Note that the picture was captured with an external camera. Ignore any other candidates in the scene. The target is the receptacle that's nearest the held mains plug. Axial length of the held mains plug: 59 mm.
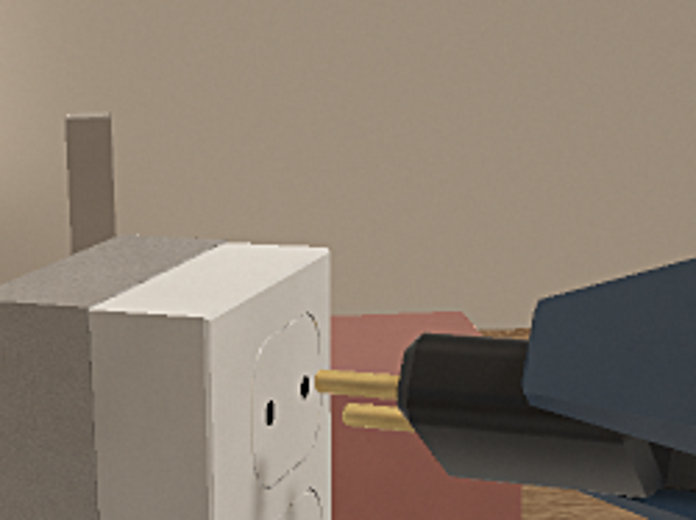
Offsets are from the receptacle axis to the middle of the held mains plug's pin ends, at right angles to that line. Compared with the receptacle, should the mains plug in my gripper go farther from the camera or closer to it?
It should go farther from the camera.

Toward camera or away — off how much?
4.0 mm toward the camera.

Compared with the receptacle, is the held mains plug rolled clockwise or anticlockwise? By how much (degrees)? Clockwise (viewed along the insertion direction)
35 degrees clockwise

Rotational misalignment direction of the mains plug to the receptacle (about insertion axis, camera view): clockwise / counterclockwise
clockwise

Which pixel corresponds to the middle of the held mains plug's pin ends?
(331, 397)

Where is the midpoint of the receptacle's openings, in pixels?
(288, 400)

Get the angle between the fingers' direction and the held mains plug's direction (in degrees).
0

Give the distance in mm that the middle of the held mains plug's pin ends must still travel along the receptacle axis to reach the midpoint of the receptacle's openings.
10.1 mm

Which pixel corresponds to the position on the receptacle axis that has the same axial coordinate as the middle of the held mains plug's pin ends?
(338, 404)

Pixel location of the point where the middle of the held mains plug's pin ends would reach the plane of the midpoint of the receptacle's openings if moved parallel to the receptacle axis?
(281, 393)

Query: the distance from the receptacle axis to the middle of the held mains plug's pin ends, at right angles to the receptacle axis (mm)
4.2
